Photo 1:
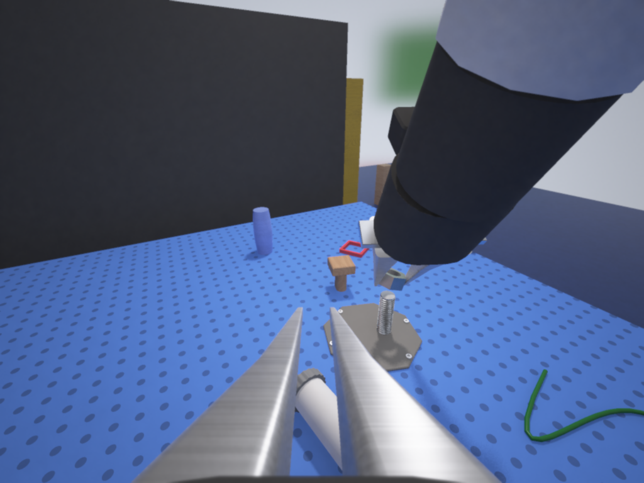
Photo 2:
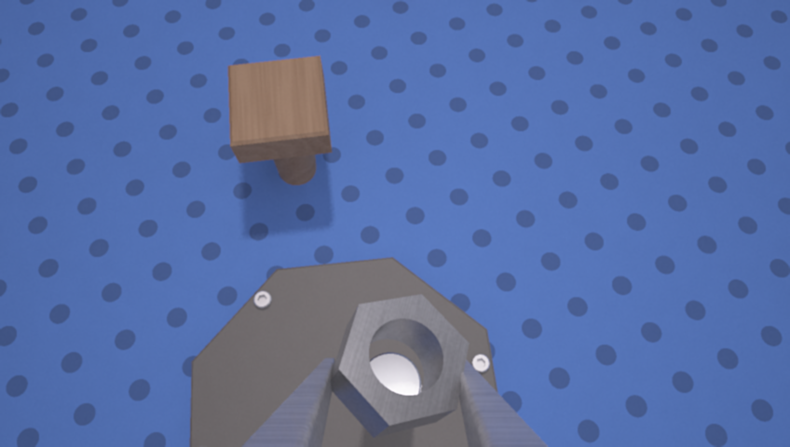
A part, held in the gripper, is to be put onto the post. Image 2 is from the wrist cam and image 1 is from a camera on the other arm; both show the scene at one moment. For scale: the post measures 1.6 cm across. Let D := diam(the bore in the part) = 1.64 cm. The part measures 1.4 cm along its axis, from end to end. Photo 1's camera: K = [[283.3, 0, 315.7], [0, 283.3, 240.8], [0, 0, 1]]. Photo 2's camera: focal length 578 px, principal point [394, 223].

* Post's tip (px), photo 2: [390, 383]
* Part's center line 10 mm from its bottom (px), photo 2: [402, 360]
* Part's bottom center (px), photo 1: [388, 284]
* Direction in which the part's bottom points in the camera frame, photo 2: [-0.27, 0.49, 0.83]

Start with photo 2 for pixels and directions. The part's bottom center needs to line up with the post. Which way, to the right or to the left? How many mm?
0.0 mm

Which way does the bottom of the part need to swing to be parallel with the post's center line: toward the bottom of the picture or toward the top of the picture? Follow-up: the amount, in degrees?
Up, 8°
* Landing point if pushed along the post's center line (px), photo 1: [387, 294]
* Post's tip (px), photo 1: [387, 294]
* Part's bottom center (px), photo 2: [389, 373]
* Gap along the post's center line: 12.4 mm

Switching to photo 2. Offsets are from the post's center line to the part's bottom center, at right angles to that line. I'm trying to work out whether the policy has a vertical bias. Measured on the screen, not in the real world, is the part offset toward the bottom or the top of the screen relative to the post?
Top
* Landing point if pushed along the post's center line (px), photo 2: [390, 380]
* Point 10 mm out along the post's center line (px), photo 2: [389, 378]
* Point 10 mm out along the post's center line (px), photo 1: [388, 286]
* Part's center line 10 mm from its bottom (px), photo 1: [391, 275]

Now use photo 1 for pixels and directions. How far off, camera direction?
0.7 mm too far from the camera.

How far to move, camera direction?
0.7 mm toward the camera.
